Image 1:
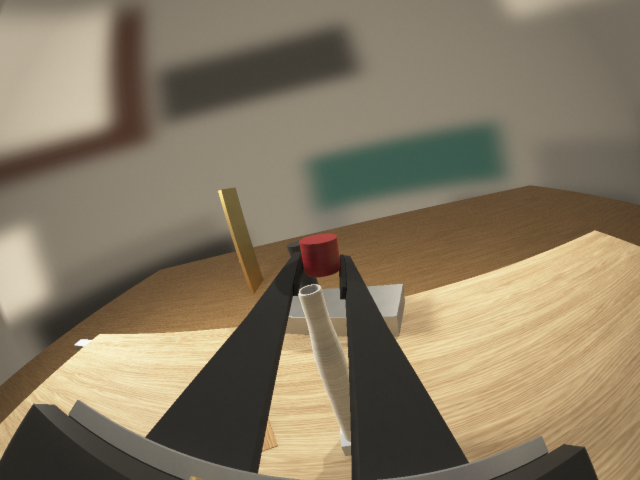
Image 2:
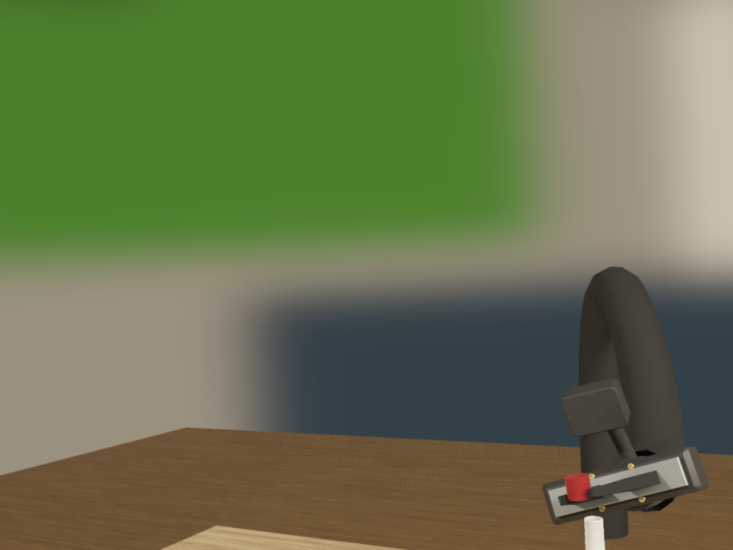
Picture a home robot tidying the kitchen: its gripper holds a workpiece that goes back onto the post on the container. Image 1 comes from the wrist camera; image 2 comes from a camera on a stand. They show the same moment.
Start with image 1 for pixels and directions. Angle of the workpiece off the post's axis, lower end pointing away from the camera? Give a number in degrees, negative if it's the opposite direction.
1
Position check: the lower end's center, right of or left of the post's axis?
right
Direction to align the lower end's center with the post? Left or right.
left
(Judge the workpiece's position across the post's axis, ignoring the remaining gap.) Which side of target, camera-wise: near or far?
Near.
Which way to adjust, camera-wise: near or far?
Far.
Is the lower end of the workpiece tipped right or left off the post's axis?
left
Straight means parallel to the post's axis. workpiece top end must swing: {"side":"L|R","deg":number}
{"side":"L","deg":6}
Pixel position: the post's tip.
(309, 289)
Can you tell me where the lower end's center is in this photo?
(322, 270)
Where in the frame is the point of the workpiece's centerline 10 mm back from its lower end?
(319, 250)
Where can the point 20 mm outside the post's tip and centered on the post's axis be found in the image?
(299, 254)
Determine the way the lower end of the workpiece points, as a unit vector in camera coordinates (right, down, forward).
[0.14, 0.96, 0.25]
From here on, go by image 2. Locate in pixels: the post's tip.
(593, 518)
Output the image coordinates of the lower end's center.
(580, 498)
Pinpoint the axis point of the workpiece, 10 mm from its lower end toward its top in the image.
(577, 484)
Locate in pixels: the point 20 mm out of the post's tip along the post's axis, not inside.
(591, 490)
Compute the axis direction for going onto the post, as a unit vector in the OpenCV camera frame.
[0.05, 1.00, -0.02]
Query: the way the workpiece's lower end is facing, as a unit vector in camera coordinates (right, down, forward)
[0.14, 0.99, -0.07]
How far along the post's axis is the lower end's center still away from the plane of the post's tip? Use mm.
11.8 mm
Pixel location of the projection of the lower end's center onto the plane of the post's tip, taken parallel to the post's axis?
(581, 514)
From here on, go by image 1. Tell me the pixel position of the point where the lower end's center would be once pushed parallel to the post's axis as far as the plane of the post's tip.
(328, 291)
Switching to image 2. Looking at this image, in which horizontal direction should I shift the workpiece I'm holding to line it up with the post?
To the right.
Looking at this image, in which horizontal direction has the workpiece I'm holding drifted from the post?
To the left.
